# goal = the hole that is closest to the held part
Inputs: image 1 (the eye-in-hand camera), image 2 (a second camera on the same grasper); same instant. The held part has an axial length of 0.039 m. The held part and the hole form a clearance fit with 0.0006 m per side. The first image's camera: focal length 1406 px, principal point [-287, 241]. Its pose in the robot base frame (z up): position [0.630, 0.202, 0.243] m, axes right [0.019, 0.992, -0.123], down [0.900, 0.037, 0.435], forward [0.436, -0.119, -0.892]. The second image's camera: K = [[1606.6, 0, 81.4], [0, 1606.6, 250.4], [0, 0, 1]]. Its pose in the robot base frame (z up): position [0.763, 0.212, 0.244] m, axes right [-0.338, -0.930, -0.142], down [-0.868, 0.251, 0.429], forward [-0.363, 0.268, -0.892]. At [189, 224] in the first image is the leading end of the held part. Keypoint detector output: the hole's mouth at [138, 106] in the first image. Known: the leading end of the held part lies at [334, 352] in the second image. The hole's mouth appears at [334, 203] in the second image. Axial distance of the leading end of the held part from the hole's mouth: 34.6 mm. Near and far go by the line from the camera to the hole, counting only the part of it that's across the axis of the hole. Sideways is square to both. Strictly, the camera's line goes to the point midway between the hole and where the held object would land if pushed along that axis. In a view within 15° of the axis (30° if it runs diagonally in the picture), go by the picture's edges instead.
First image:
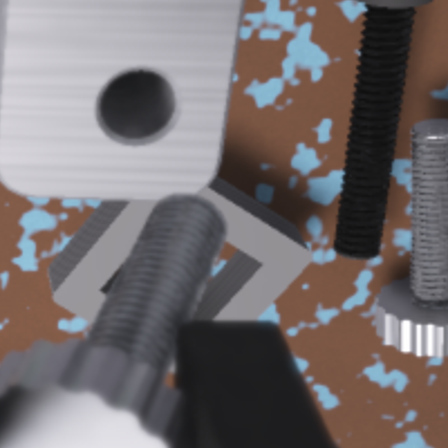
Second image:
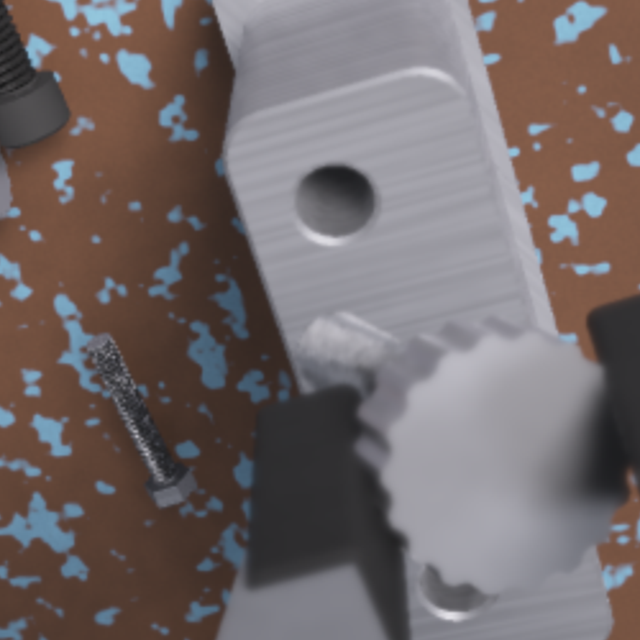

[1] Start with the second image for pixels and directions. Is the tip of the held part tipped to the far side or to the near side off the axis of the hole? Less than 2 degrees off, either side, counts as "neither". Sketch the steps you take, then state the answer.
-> Tip at [334, 352]
30 mm back along its center line: [459, 431]
If it were straight, that would be at [333, 538]
The difference has a component of 89.7 px to the near side
At about 10.89 px/mm, that's 89.7 / 10.89 = 8.2 mm
Its tail end leans asin(8.2 / 30) = 16° that way, so its tip points to the far side
So: far side

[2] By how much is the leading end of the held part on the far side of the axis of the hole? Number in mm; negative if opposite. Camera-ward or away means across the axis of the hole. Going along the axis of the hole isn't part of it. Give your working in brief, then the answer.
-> The second image: tip at [334, 352], hole at [334, 203]
The first image: tip at [189, 224], hole at [138, 106]
Let g be the gap along the axis, d the offset away from the second image's camera, and s the offset to the right in the second image
s ≈ 0.0 mm
In the second image it looks 14.0 mm out along the axis: 0.4 g + 0.92 d = 14.0
In the first image it looks 13.0 mm out along the axis: 0.38 g - 0.68 d - 0.63 s = 13.0
Solving: g = 34.6 mm, d = 0.2 mm
So: 0.2

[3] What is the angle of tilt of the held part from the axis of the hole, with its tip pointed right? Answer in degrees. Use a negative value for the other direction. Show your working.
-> Tip at [334, 352]
30 mm back along its center line: [459, 431]
If it were straight, that would be at [333, 538]
The difference has a component of 125.3 px right
At about 13.18 px/mm, that's 125.3 / 13.18 = 9.5 mm
Its tail end leans asin(9.5 / 30) = 18° that way, so its tip points left
So: -18

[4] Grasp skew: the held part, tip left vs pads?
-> yes
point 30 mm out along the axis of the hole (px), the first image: [180, 206]
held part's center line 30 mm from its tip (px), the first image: [101, 407]
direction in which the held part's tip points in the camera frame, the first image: [0.49, -0.54, 0.69]
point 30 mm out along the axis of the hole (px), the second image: [334, 328]
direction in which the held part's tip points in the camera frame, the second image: [-0.17, -0.14, 0.98]
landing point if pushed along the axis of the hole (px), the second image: [334, 204]
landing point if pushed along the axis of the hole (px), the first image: [139, 106]
